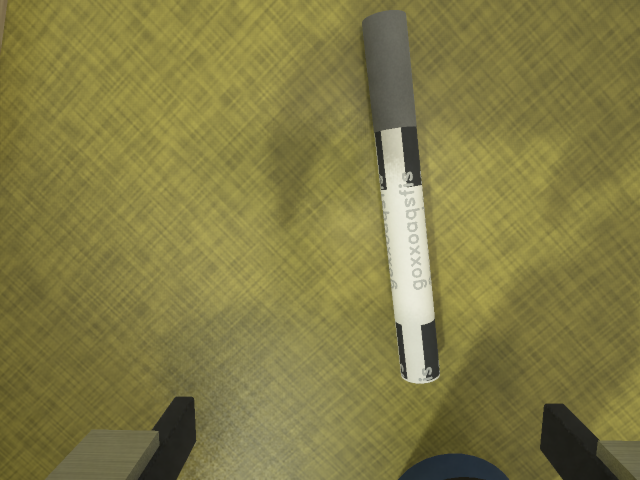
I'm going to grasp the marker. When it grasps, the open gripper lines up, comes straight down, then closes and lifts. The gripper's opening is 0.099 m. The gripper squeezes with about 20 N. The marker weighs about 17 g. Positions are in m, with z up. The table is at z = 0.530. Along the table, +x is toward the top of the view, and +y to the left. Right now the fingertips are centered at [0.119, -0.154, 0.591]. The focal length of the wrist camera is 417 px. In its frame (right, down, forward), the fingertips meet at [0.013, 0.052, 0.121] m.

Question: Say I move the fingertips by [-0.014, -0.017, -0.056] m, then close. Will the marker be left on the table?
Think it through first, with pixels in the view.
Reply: Open fingertips: [279, 372] and [513, 376]
Their height above the table: 0.005 m
Way in: clear.
The fingers overlap it by 0.011 m from their tips.
Width at the pads: 0.015 m
Once gripped, the pads press on it head-on.
Weight: about 17 g
Center of mass: [403, 206], 0.069 m horizontally from the middle of where it's gripped
The pads can hold that.
Answer: No

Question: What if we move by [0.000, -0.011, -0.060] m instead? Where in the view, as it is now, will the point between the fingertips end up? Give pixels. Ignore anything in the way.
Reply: [381, 339]
